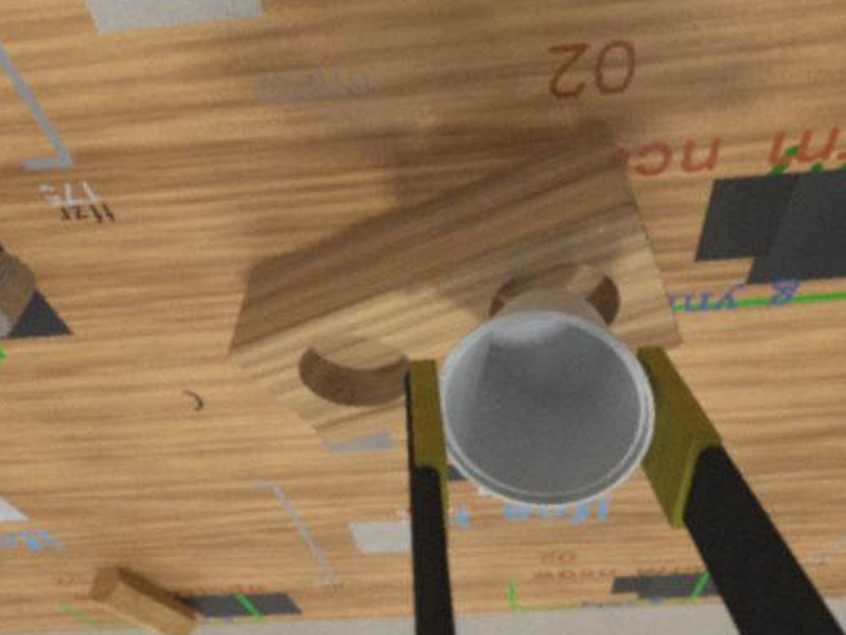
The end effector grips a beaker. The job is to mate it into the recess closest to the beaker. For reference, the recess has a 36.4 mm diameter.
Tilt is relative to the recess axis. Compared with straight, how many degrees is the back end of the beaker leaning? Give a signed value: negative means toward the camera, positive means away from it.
-30°
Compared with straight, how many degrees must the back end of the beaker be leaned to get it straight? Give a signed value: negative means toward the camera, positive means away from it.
+30°
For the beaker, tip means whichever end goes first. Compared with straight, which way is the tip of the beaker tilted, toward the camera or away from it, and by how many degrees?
Away from the camera, 30°
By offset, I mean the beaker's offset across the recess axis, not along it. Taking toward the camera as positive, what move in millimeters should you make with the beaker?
-2.2 mm
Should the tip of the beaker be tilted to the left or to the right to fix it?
The tip should be tilted to the left.
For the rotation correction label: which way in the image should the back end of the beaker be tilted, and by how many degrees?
Right, 5°
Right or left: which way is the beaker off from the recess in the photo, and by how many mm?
Left, 3.1 mm
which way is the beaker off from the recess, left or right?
left
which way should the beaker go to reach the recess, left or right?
right
